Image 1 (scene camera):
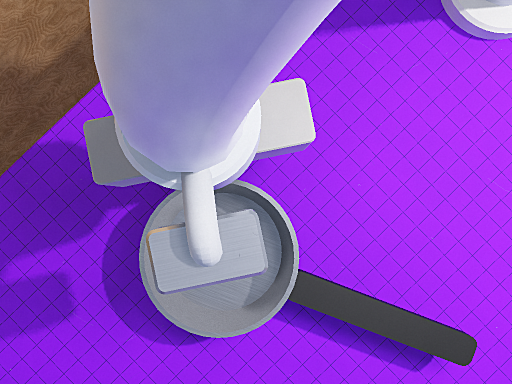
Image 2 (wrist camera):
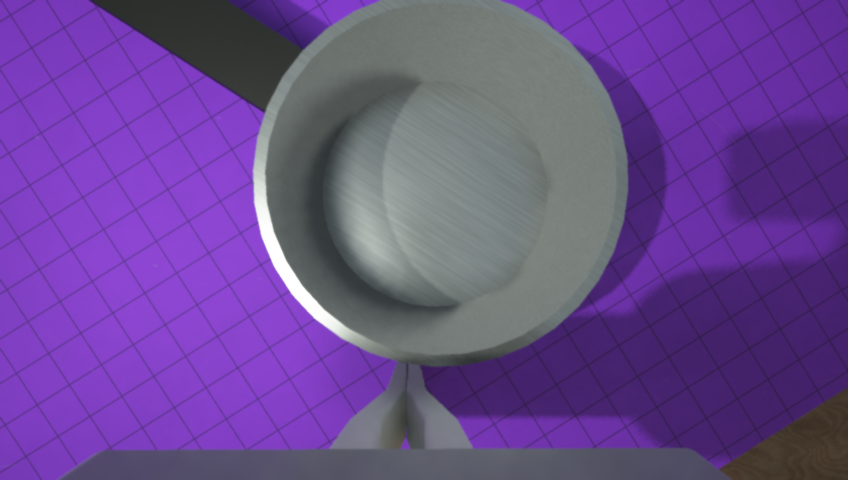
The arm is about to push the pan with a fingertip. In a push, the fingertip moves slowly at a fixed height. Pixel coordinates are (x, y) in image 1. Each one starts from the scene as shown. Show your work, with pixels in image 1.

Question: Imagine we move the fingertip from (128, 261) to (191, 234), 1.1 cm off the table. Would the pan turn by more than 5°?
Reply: Center of mass: (237, 259)
Looking along the push, its line passes 3.1 cm left of the center of mass.
Pushing on the left turns it clockwise.
Answer: Yes.

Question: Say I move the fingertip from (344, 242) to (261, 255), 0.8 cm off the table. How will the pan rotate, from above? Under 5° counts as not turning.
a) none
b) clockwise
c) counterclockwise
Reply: Center of mass: (237, 259)
Looking along the push, its line passes 0.1 cm left of the center of mass.
That leaves almost no lever to turn it.
Answer: a

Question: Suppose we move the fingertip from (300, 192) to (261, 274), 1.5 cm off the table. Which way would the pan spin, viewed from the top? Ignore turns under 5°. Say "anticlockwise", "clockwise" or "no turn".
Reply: Center of mass: (237, 259)
Looking along the push, its line passes 2.1 cm left of the center of mass.
Pushing on the left turns it clockwise.
Answer: clockwise
